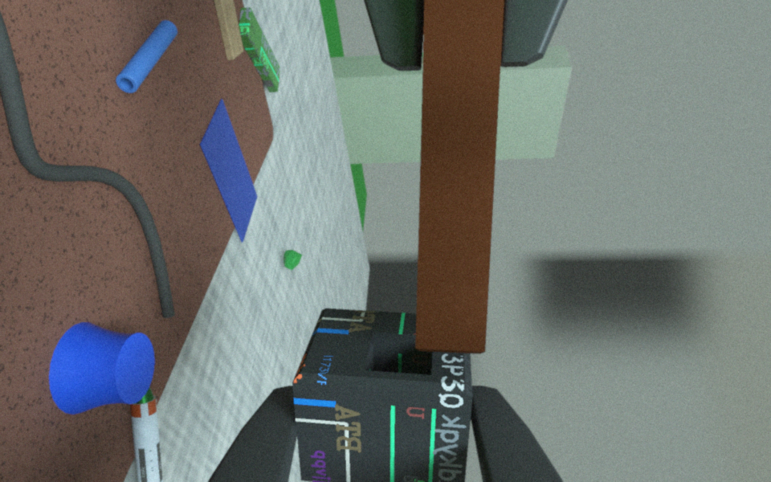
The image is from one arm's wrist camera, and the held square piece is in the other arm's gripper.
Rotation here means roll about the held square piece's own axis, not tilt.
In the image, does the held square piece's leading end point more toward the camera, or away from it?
away
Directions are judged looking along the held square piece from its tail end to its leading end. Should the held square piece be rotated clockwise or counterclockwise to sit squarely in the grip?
clockwise
